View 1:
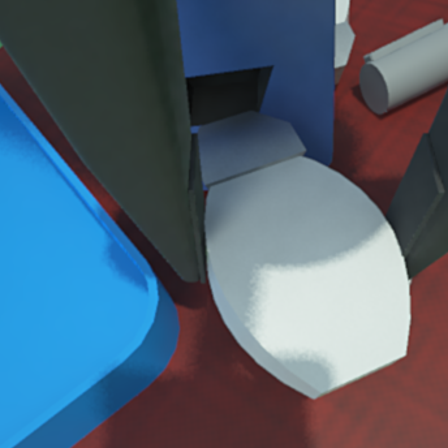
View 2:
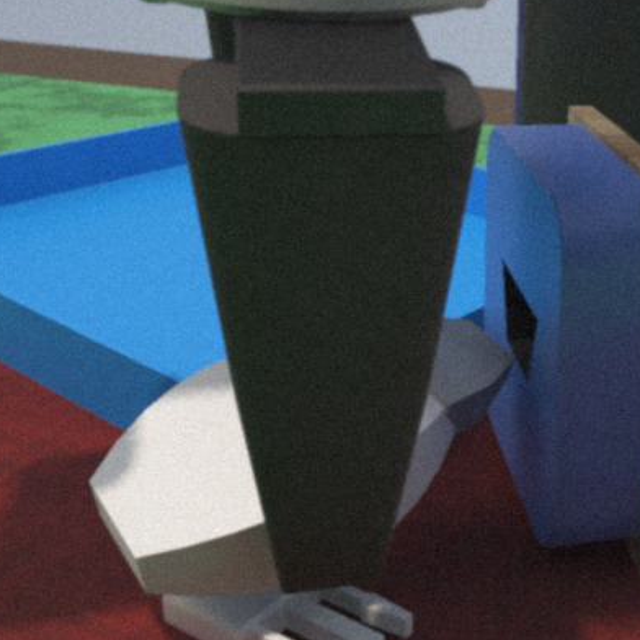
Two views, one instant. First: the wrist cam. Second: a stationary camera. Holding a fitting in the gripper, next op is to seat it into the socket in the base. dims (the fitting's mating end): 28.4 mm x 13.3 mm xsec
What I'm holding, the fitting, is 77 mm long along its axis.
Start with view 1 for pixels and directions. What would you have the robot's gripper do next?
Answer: Tilt the fitting's tail end 25.4° left and 4.2° toward the camera, pivoting on its leading end. Turn it 10.8° counterclockwise, as seen from its tail end. Shift the fitting 2.6 mm left and 4.8 mm toward the camera. Then push it straight in.
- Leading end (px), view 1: [225, 127]
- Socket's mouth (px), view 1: [217, 99]
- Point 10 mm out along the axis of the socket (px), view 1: [215, 125]
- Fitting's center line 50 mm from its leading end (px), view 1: [305, 277]
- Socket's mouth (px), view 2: [517, 324]
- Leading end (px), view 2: [493, 352]
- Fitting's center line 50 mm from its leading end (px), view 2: [266, 463]
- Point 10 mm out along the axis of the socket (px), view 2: [469, 327]
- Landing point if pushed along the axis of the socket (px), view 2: [518, 350]
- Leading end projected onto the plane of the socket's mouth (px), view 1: [226, 114]
